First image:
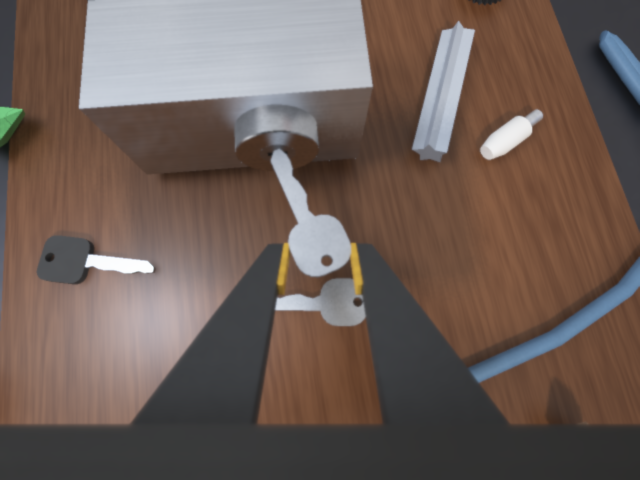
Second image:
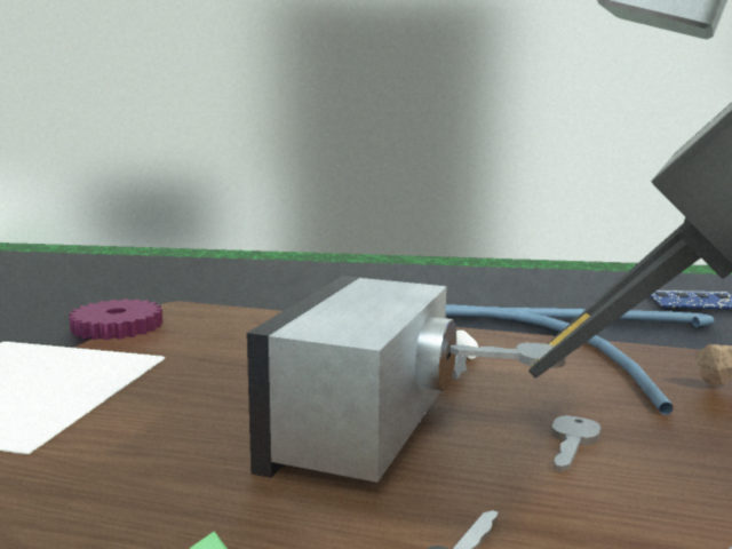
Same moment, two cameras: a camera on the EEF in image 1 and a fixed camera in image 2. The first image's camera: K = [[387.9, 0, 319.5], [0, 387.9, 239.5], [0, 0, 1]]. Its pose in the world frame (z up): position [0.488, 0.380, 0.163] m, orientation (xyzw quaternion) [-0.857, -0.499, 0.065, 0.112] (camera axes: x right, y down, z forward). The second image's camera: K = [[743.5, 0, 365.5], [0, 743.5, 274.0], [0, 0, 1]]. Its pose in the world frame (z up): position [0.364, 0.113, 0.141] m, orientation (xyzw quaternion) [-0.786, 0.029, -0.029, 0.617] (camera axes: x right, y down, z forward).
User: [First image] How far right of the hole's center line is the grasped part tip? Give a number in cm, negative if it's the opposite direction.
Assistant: -0.02
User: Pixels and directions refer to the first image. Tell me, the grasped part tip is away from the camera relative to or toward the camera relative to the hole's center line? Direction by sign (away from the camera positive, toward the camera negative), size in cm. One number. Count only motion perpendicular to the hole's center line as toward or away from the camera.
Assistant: -0.28
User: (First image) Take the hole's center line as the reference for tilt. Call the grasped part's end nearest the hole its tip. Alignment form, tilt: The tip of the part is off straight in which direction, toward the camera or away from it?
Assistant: The tip is off straight by 2° toward the camera.
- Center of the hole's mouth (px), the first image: (277, 153)
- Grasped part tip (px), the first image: (277, 151)
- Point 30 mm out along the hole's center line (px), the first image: (282, 233)
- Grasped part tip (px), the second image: (450, 349)
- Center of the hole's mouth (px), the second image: (448, 355)
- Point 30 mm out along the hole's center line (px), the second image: (521, 364)
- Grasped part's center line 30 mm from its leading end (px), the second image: (523, 353)
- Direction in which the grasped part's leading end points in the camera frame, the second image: [-1.00, -0.06, 0.00]
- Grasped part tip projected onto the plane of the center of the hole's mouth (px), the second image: (449, 348)
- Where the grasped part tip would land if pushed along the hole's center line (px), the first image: (276, 149)
